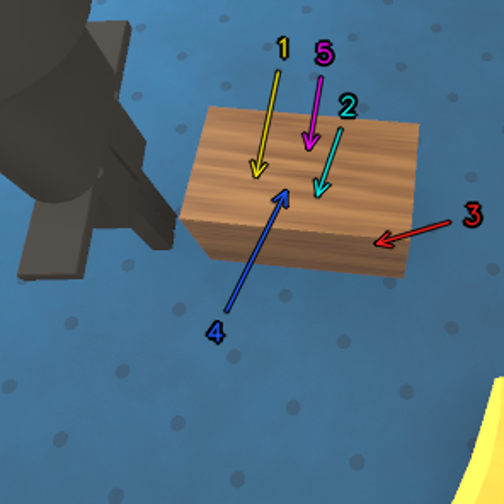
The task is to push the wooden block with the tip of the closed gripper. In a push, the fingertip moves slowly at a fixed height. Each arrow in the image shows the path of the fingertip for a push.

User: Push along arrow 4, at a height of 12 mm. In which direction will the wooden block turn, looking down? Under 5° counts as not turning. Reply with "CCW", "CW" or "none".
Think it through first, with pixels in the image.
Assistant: The push goes from (226, 311) to (285, 191).
In the image, it goes mostly up.
The center of mass is at (309, 195). Projected to the push's height, it's at (312, 208).
The push's line passes left of the center of mass.
Pushing up, left of the center of mass, turns it clockwise.
Answer: CW
